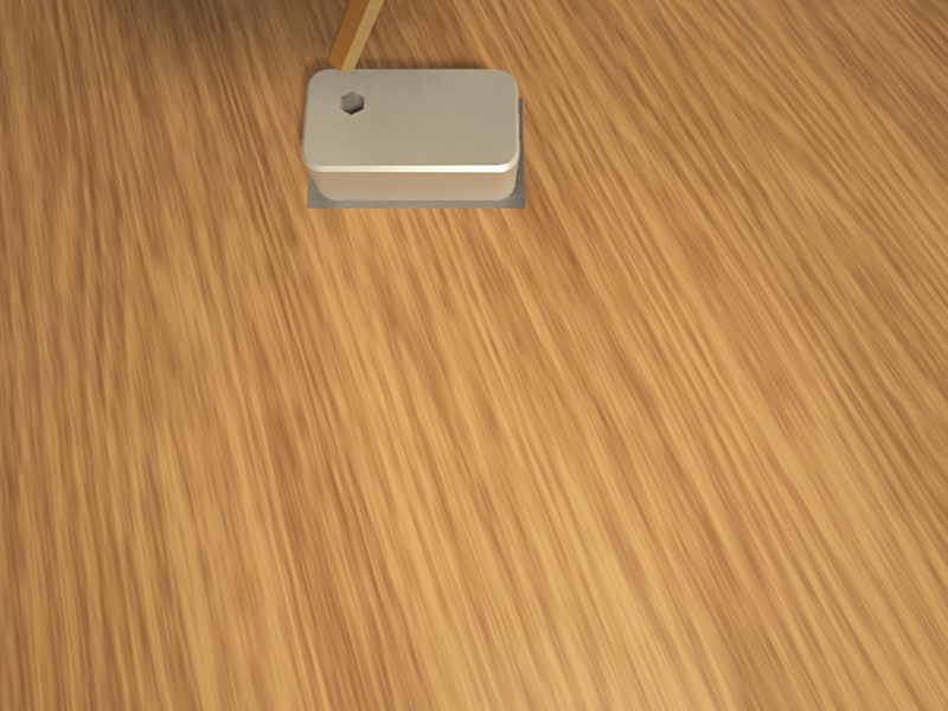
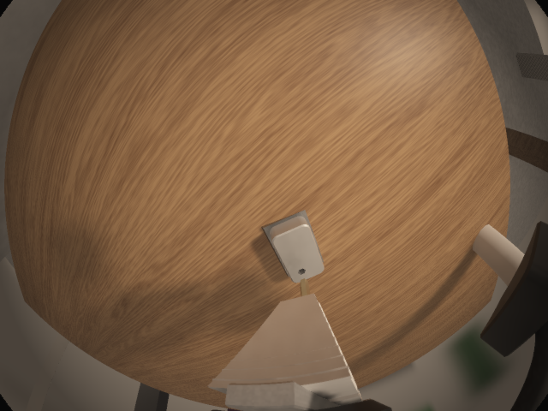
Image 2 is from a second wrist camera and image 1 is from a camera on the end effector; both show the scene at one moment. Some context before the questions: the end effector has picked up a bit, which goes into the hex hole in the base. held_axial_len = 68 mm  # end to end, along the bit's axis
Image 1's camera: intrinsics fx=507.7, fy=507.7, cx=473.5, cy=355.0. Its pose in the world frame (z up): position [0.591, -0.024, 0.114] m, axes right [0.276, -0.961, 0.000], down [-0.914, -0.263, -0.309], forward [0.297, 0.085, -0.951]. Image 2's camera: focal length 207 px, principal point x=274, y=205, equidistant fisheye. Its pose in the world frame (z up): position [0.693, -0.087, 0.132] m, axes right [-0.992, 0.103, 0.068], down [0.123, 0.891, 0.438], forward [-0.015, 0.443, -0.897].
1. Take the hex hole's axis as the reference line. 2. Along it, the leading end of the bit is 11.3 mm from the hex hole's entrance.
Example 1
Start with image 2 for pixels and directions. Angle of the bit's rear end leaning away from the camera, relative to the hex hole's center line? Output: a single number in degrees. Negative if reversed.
-30.2
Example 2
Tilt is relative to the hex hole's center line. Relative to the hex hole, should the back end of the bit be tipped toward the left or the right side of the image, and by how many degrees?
Toward the right side, 3.7 degrees
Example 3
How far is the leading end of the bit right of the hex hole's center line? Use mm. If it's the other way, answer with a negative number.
-1.4
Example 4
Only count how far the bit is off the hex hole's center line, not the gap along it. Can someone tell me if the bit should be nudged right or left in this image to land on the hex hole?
It should be nudged right.
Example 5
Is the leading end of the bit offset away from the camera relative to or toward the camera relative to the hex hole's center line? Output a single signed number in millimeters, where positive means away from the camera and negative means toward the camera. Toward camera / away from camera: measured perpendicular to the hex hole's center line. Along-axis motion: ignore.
0.0
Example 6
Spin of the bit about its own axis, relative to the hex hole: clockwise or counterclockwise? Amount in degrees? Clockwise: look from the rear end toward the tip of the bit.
0.0°
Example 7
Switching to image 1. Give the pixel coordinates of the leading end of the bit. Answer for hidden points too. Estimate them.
x=340, y=61
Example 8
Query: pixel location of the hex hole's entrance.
x=352, y=102
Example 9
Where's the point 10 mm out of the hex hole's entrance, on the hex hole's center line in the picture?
x=341, y=71
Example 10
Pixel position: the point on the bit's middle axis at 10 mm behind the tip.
x=354, y=26
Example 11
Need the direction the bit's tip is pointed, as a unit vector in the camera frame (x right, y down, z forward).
[-0.50, 0.23, 0.83]
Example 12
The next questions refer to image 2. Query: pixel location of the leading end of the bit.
x=303, y=282
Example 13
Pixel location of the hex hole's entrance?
x=301, y=271
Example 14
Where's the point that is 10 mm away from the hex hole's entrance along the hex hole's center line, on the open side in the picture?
x=305, y=280
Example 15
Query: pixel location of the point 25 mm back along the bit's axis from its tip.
x=305, y=294
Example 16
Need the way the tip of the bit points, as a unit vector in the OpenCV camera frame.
[0.10, 0.05, 0.99]
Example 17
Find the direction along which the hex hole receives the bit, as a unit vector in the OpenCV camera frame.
[-0.15, -0.40, 0.90]
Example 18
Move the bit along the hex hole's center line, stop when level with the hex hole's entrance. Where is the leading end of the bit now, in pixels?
x=300, y=272
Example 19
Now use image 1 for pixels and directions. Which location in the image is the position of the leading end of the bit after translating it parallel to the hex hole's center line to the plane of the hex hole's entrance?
x=352, y=98
